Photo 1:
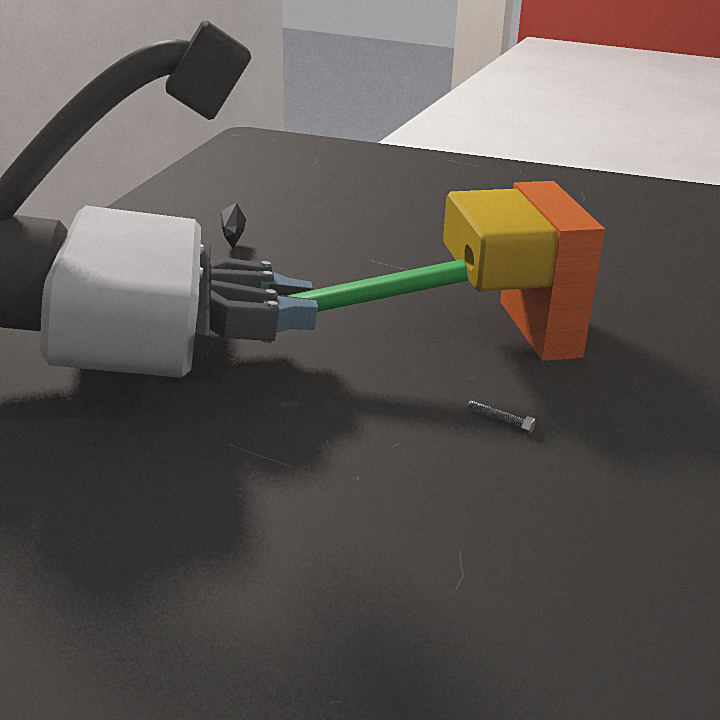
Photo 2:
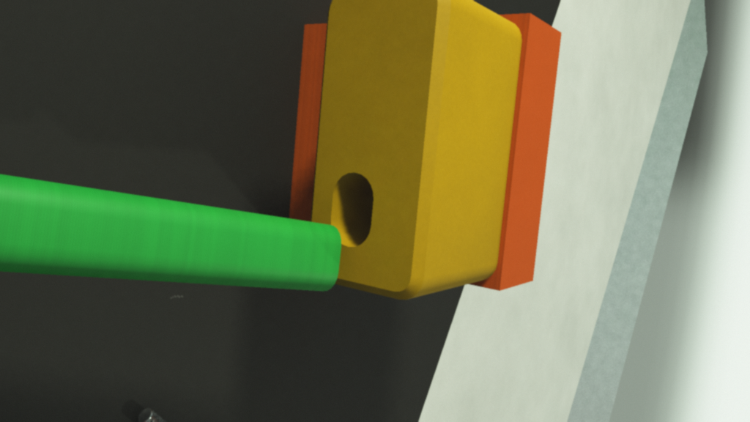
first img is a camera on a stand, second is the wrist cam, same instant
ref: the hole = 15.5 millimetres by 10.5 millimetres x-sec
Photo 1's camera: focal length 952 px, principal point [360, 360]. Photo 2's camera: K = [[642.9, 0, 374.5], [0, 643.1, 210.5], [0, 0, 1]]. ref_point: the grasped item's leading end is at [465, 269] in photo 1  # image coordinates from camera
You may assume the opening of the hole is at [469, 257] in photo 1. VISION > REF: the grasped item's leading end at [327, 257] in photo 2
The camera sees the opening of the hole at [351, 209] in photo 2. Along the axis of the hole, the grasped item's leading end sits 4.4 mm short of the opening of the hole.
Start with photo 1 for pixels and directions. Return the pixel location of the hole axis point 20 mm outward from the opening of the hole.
[428, 259]

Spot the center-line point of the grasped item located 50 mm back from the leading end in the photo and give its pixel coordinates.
[361, 291]

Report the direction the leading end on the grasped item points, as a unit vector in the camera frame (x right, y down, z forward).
[0.98, -0.20, -0.04]

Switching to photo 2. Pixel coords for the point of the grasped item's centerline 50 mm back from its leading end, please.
[73, 230]

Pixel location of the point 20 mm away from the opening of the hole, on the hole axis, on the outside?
[285, 212]

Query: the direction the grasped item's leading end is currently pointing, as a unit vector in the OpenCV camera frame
[0.72, 0.13, 0.68]

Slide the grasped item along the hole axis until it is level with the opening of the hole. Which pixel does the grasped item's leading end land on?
[340, 256]

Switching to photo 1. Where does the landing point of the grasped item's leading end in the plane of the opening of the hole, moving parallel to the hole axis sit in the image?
[474, 269]

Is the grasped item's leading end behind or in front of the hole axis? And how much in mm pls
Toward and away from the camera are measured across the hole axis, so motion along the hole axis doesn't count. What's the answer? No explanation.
in front, 8.3 mm

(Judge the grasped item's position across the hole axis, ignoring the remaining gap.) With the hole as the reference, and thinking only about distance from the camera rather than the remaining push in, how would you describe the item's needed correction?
Further from the camera

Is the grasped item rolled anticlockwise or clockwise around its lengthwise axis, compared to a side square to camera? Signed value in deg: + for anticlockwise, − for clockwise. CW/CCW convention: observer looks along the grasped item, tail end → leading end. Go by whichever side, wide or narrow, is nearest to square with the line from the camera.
-21

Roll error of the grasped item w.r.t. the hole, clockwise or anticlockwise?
anticlockwise

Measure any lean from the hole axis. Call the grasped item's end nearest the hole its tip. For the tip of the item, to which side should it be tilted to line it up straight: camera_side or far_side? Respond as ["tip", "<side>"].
["tip", "far_side"]

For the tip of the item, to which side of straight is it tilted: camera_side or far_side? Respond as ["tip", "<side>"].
["tip", "camera_side"]
